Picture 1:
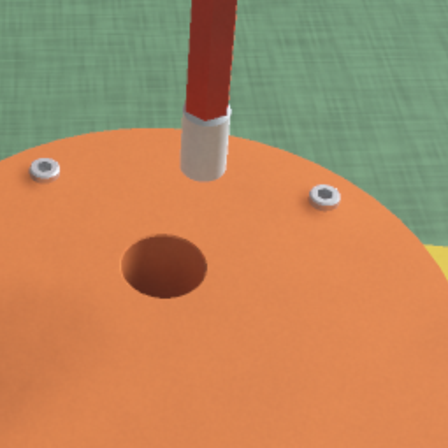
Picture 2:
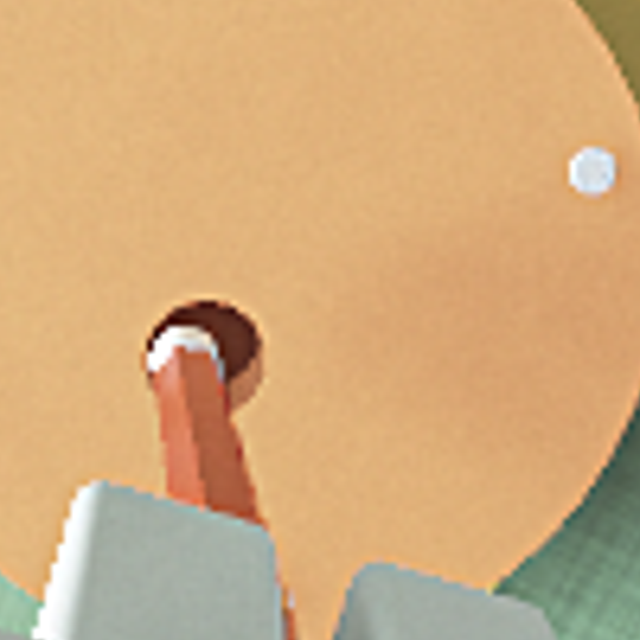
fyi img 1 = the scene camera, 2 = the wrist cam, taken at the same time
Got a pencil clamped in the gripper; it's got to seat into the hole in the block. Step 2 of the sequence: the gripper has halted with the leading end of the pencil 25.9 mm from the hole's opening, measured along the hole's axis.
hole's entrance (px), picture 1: [163, 265]
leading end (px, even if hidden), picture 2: [184, 357]
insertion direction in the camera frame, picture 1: [-0.01, 0.78, 0.62]
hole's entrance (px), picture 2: [207, 360]
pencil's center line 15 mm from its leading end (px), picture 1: [207, 100]
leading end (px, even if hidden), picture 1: [202, 169]

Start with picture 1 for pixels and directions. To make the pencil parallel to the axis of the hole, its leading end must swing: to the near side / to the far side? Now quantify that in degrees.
2° to the near side
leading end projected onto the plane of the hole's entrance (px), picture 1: [193, 279]

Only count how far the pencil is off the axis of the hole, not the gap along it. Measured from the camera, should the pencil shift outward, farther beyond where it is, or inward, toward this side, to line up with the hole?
Outward

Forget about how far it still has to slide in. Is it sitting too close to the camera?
Yes
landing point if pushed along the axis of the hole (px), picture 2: [183, 317]
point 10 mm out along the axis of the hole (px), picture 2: [208, 376]
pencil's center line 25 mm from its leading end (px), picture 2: [192, 395]

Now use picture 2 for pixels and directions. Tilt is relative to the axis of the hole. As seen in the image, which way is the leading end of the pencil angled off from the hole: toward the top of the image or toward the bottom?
bottom

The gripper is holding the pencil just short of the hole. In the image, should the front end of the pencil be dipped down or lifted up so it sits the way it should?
up
